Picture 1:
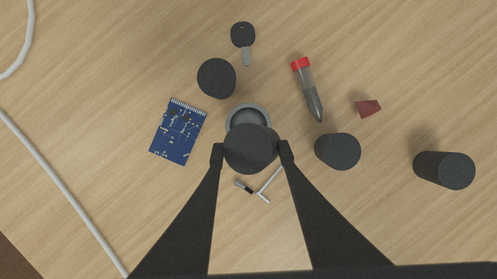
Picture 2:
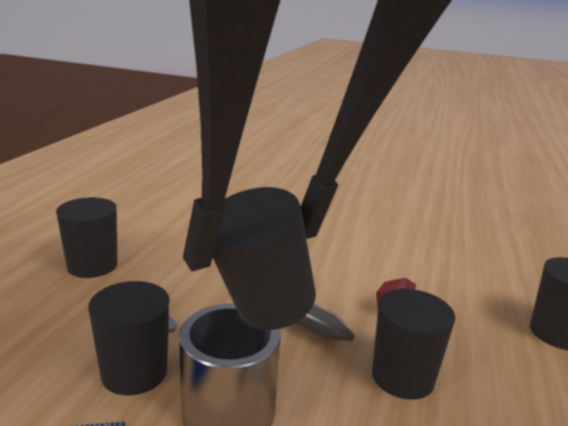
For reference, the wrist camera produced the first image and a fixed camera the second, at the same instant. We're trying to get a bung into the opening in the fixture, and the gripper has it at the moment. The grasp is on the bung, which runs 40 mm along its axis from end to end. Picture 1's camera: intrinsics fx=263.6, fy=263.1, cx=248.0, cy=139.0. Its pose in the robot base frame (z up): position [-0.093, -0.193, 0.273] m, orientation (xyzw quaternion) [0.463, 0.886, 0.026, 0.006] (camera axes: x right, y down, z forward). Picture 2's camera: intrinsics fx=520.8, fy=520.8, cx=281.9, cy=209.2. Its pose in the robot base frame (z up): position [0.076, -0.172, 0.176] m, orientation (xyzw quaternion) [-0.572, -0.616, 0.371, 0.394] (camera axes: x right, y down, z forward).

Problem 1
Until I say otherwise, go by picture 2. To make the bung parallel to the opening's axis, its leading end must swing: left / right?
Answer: Left
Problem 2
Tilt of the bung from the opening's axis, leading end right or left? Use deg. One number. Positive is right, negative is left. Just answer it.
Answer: 16.4
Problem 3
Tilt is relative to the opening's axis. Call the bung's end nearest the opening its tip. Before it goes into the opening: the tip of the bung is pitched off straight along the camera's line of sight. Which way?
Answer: Away from the lens
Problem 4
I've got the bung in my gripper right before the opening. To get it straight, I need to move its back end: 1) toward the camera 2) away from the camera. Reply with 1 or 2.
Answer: 2
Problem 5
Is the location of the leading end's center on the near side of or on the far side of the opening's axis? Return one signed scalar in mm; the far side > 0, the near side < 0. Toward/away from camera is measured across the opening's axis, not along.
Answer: -7.1
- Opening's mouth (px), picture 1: (248, 126)
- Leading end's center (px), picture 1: (262, 145)
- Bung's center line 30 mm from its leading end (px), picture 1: (251, 147)
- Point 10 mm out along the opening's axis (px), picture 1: (248, 126)
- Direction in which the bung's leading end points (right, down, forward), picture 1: [0.32, -0.04, 0.95]
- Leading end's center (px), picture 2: (276, 299)
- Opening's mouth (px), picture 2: (230, 332)
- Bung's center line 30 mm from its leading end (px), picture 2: (257, 237)
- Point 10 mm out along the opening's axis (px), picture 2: (231, 311)
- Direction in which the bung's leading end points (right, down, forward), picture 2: [0.22, 0.80, 0.56]
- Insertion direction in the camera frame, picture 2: [-0.06, 0.91, 0.41]
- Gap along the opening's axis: 21.6 mm
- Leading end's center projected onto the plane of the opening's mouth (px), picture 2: (273, 345)
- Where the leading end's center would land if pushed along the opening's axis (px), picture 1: (261, 143)
